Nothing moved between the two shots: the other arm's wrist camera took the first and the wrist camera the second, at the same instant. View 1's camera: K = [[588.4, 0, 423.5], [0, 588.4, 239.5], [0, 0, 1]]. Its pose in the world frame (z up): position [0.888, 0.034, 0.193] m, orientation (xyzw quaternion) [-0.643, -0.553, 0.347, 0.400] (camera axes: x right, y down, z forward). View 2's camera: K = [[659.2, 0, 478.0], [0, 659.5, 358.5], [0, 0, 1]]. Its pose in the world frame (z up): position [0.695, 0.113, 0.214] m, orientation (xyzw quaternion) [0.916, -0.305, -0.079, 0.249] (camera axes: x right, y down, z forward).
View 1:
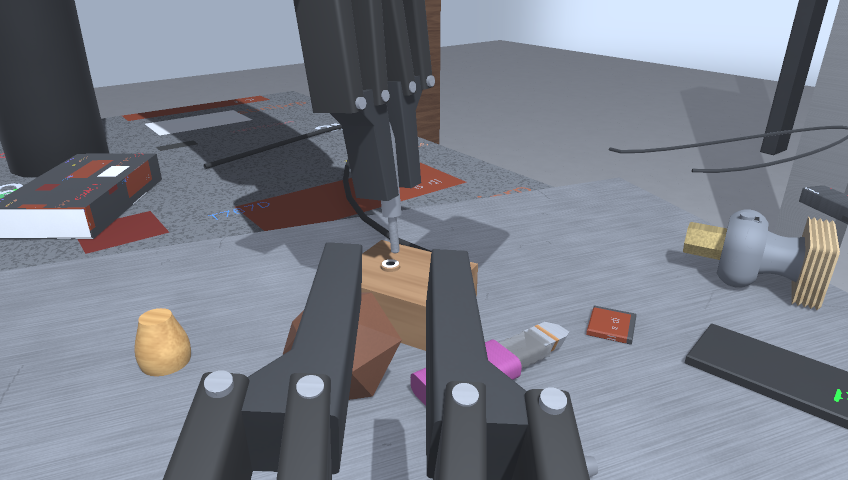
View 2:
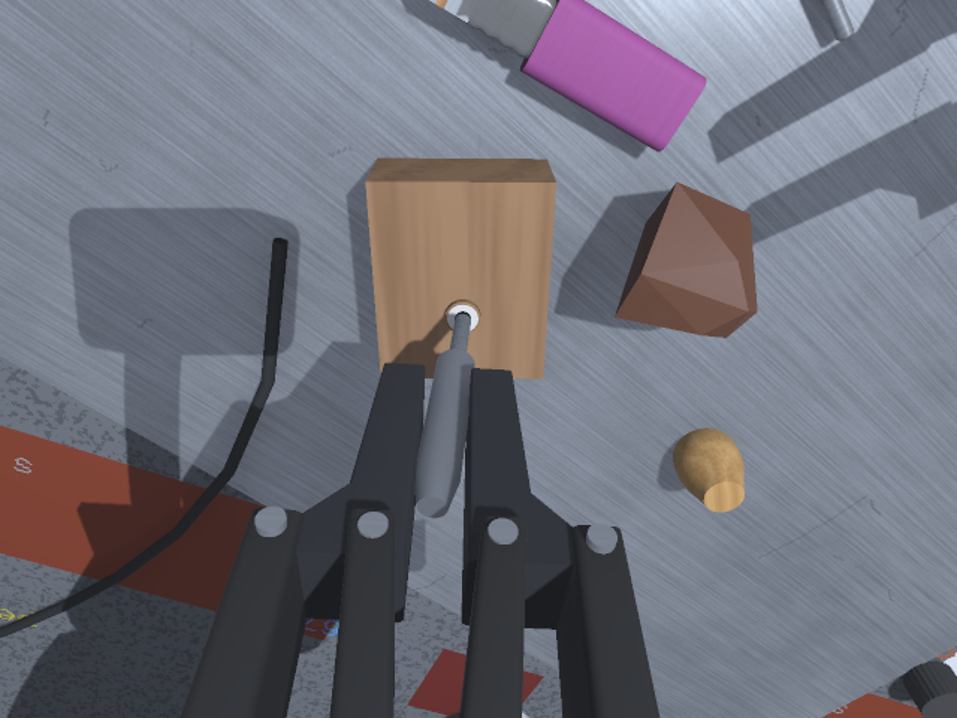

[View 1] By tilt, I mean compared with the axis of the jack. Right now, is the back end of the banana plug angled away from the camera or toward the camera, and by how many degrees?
Away from the camera, 8 degrees
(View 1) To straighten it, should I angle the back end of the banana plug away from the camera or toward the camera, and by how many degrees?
Toward the camera, 8 degrees
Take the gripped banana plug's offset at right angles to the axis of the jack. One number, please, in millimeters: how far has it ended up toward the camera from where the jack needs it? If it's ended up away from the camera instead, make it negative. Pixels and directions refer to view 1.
+1.9 mm
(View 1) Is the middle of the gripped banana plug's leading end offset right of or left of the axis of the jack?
Right
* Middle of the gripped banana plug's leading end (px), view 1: (395, 252)
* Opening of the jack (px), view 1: (390, 263)
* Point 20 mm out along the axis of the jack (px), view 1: (389, 224)
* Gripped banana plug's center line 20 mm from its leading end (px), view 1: (391, 210)
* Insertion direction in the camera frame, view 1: [0.00, 0.90, 0.44]
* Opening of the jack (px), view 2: (462, 318)
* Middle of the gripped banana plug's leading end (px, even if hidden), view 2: (463, 319)
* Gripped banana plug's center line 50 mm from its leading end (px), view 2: (438, 469)
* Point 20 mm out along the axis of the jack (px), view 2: (461, 357)
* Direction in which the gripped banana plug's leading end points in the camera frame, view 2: [0.07, -0.61, 0.79]
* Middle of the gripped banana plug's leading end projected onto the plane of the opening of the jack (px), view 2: (463, 307)
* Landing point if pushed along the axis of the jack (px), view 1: (395, 265)
